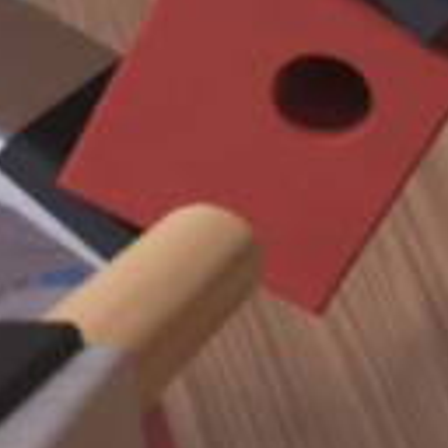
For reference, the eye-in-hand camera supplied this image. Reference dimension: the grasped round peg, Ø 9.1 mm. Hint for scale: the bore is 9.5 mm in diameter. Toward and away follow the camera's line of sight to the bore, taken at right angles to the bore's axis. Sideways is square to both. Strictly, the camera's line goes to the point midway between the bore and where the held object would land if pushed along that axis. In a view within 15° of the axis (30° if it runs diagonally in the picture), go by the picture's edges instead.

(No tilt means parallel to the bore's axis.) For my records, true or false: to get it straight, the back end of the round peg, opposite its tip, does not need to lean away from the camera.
False

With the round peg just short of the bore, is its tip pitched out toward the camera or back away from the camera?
Back away from the camera

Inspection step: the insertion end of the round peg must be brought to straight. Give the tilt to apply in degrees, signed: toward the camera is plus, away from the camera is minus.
10°

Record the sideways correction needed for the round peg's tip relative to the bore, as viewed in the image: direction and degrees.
Left, 7°

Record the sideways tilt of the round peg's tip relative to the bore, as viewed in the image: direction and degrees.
Right, 7°
